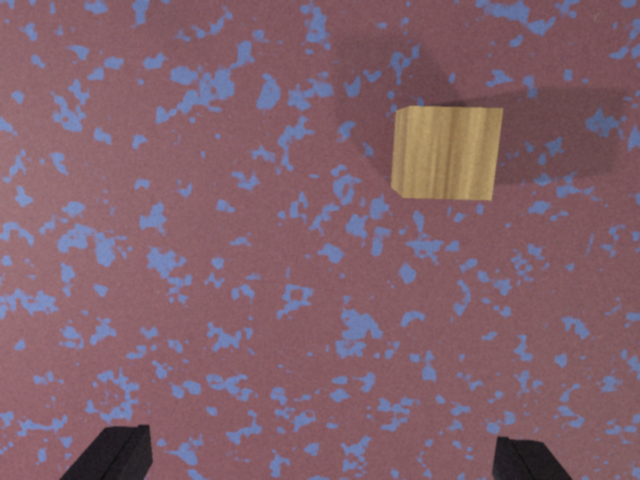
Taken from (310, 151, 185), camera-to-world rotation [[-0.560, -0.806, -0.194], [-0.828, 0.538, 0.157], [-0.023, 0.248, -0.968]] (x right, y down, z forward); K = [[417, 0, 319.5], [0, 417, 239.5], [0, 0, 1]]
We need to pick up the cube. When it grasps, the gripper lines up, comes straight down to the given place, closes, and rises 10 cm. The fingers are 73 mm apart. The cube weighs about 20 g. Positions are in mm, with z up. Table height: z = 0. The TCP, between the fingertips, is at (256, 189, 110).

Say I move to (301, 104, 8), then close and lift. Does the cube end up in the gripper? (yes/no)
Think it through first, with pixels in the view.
Open fingertips: (348, 81) and (533, 84)
Their height above the table: 8 mm
Way in: clear.
Between the pads: nothing. They close 6 mm to the side of it.
Answer: no

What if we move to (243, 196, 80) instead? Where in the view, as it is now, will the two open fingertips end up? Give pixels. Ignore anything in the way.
(205, 411) and (454, 420)
